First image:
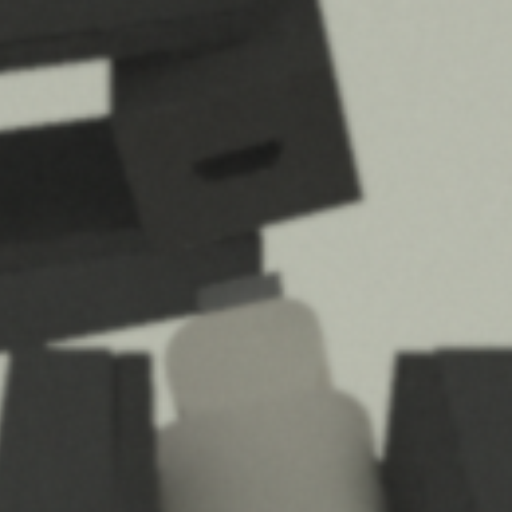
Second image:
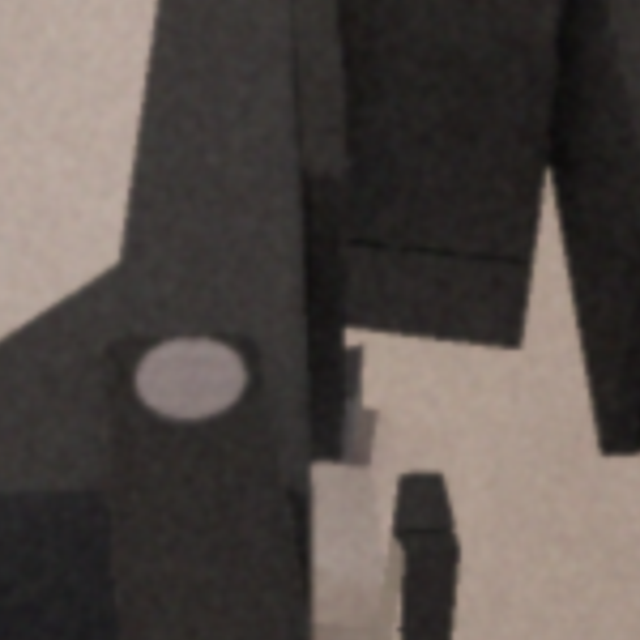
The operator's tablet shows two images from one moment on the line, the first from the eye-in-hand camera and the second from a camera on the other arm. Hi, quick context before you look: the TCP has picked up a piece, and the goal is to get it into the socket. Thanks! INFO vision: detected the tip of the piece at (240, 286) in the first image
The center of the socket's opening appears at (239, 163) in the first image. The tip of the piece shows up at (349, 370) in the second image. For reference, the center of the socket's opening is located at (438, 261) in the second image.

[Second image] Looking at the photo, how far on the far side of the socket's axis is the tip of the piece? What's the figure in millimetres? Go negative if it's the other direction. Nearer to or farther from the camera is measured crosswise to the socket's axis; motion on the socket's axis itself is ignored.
-1
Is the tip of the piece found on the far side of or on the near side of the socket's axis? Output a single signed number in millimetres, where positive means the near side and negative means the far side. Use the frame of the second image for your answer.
1
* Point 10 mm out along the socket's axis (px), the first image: (247, 228)
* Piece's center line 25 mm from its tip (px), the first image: (263, 483)
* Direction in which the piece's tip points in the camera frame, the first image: [-0.01, -0.68, 0.73]
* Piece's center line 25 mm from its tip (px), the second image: (338, 625)
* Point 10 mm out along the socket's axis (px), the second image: (430, 377)
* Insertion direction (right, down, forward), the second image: [0.01, -0.82, -0.58]
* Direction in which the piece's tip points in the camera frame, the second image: [0.01, -0.82, -0.58]
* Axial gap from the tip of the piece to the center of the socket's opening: 9 mm
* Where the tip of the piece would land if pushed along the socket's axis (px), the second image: (354, 267)
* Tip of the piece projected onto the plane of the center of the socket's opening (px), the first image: (234, 228)
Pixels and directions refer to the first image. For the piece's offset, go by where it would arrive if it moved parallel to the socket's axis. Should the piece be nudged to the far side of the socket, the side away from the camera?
No
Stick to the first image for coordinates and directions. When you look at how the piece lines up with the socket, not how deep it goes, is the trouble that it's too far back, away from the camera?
Yes
